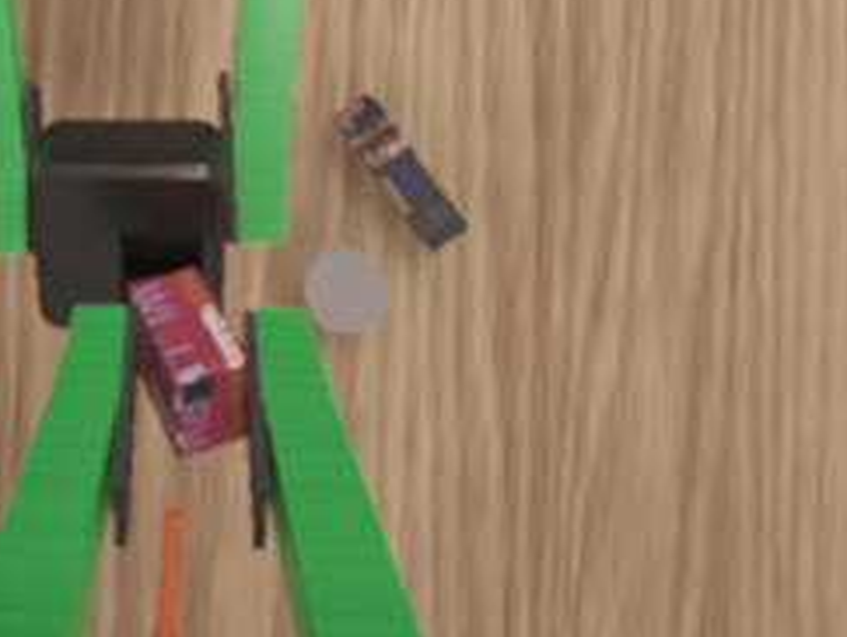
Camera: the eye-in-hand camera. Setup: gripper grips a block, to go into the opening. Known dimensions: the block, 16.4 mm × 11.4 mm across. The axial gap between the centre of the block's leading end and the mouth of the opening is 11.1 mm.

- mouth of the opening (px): (161, 276)
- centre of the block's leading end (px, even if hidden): (162, 313)
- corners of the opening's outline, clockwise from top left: (119, 232), (202, 232), (202, 319), (122, 318)
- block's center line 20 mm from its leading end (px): (208, 402)
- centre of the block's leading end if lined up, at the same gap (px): (159, 322)
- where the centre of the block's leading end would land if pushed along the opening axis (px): (164, 267)
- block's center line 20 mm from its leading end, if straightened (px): (158, 411)
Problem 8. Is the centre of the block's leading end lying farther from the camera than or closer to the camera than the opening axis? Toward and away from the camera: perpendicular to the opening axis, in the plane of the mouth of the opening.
closer
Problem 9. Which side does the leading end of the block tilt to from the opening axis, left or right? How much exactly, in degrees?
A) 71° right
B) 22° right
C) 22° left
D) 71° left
C
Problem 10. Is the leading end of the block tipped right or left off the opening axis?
left
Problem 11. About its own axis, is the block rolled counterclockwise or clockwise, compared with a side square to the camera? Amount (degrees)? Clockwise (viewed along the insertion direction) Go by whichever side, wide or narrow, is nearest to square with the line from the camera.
clockwise, 19°
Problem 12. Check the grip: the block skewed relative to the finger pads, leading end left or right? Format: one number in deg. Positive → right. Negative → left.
-22
